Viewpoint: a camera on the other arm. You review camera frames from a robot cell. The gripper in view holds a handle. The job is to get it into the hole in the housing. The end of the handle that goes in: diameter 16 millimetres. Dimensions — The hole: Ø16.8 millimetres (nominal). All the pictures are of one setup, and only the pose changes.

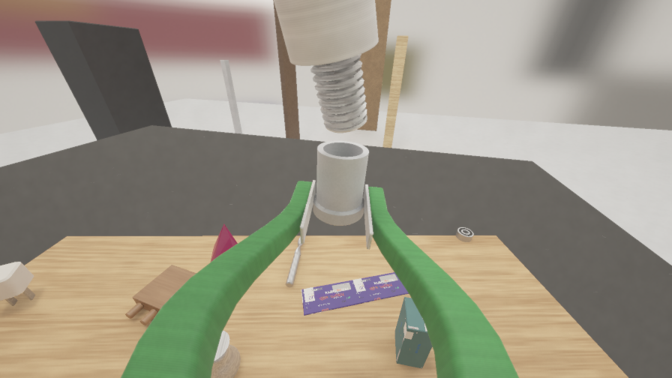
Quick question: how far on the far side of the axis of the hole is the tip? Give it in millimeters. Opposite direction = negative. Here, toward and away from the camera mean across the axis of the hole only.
-7.2
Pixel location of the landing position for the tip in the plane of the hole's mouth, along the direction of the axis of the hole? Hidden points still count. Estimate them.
(343, 155)

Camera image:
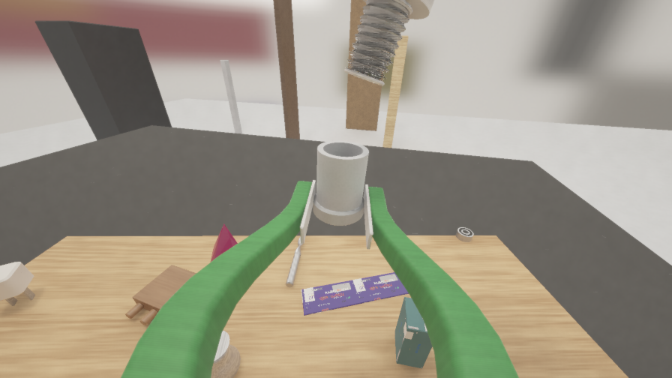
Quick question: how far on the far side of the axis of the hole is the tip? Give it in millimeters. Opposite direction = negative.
2.2
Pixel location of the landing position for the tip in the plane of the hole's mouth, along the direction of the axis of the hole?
(356, 148)

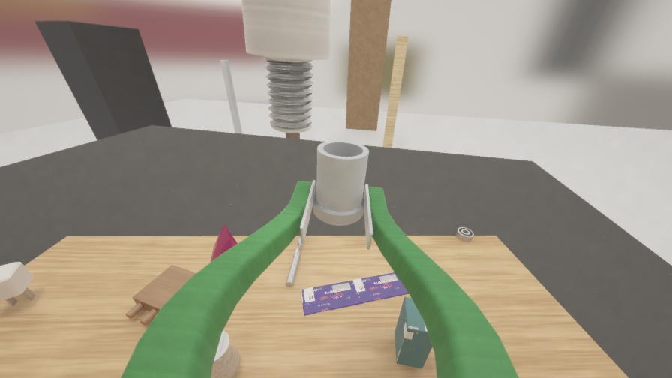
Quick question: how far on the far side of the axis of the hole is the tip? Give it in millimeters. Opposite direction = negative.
-2.7
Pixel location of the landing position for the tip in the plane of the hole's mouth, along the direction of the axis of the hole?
(292, 149)

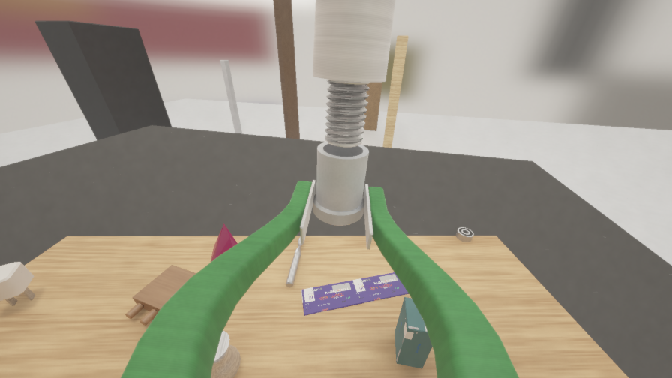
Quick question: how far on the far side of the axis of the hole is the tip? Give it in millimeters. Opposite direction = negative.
0.0
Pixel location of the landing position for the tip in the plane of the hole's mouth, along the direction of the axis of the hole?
(343, 149)

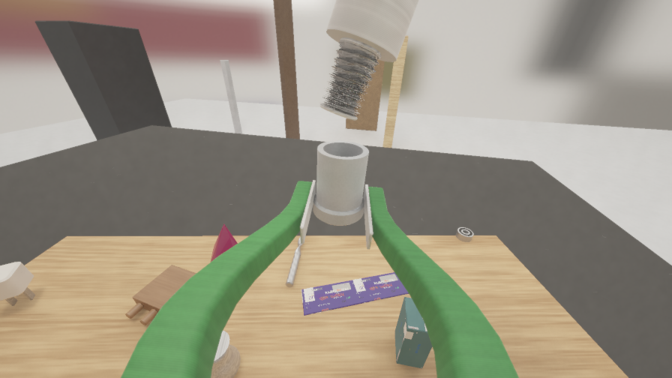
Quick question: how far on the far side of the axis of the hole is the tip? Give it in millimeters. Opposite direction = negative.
0.1
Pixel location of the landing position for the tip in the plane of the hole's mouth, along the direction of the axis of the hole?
(335, 148)

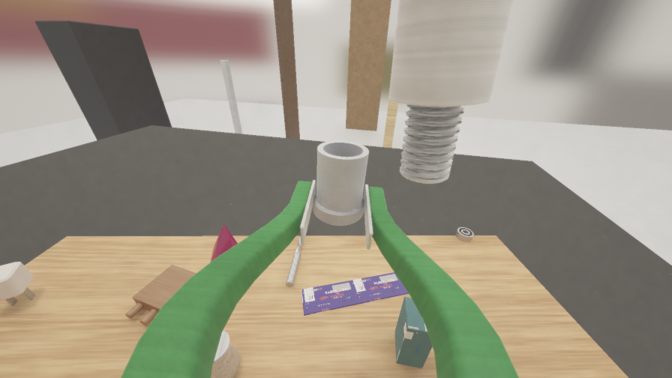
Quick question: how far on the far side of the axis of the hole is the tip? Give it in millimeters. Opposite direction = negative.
-16.1
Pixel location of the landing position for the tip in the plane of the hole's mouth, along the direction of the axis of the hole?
(422, 177)

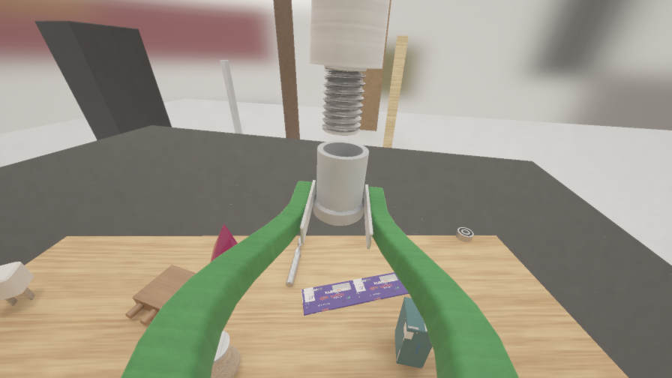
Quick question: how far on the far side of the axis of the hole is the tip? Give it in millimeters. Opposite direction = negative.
2.6
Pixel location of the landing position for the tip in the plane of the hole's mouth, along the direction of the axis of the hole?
(339, 146)

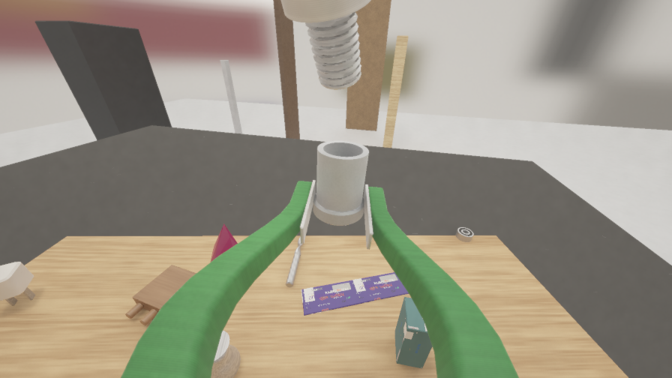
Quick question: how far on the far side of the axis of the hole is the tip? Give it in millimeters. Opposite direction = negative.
3.0
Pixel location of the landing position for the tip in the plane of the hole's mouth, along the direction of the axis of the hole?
(335, 146)
